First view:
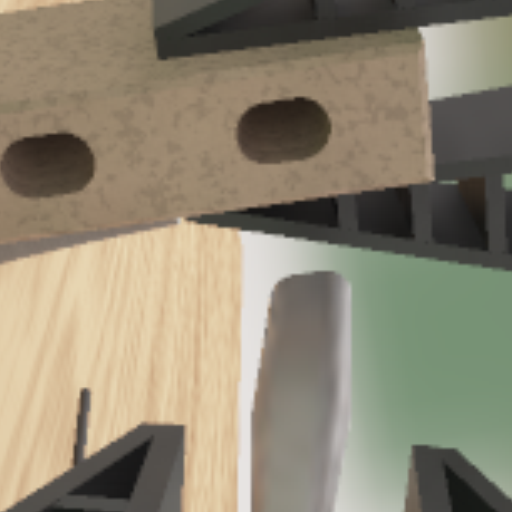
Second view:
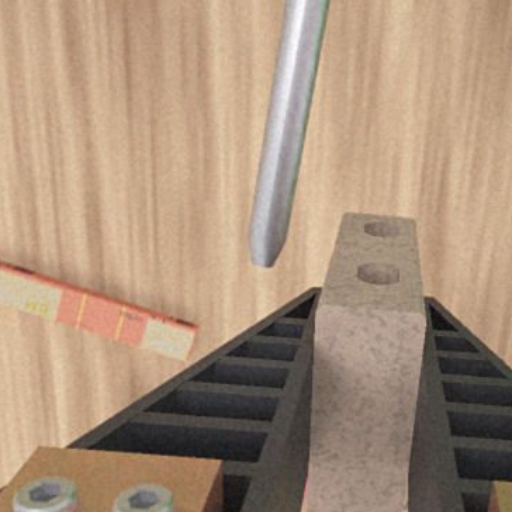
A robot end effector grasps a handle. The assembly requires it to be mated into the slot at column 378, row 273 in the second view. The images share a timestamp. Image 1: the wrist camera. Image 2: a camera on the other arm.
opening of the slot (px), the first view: (283, 131)
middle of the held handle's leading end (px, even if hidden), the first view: (311, 287)
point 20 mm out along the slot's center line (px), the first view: (296, 198)
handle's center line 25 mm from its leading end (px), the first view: (305, 358)
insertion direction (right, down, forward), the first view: [-0.06, -0.57, 0.82]
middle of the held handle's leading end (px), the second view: (263, 262)
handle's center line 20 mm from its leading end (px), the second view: (284, 136)
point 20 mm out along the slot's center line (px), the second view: (389, 148)
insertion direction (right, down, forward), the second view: [-0.09, 0.90, 0.43]
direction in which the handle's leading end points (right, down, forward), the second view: [-0.23, 0.91, 0.33]
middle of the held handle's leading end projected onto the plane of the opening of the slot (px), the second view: (263, 265)
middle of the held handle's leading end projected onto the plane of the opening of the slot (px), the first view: (311, 285)

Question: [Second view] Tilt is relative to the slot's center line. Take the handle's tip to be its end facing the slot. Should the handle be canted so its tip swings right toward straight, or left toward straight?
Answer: Right

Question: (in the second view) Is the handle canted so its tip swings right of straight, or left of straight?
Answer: Left

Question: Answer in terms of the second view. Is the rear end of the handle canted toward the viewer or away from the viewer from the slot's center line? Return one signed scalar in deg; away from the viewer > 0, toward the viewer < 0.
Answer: +5

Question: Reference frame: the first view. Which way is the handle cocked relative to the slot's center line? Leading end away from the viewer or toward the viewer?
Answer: away

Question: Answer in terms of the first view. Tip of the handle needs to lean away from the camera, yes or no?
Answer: No

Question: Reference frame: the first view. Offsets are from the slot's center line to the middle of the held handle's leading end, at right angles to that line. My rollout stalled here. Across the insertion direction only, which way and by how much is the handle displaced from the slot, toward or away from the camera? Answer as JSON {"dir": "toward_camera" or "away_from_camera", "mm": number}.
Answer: {"dir": "away_from_camera", "mm": 18.7}

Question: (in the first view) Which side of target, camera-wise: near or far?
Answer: Far.
